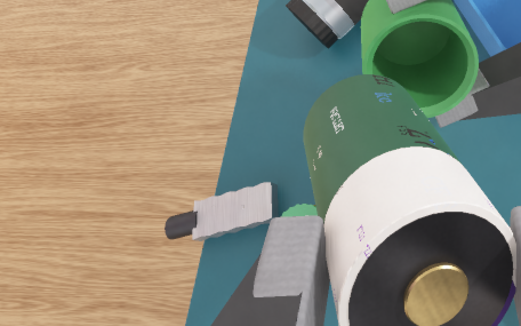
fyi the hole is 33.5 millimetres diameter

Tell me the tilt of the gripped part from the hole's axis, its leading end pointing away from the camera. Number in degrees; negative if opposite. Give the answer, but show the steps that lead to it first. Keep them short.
If it were straight, the gripped part would be seen about 35° from end-on
It's seen about 29° from end-on
Its back end leans 35 - 29 = 6° nearer to the camera, so its leading end points further from the camera
So: 6
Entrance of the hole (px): [421, 68]
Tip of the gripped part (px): [362, 129]
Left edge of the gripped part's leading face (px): [304, 145]
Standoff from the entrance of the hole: 28.7 mm
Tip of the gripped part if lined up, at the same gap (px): [434, 116]
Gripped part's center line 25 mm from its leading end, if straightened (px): [364, 191]
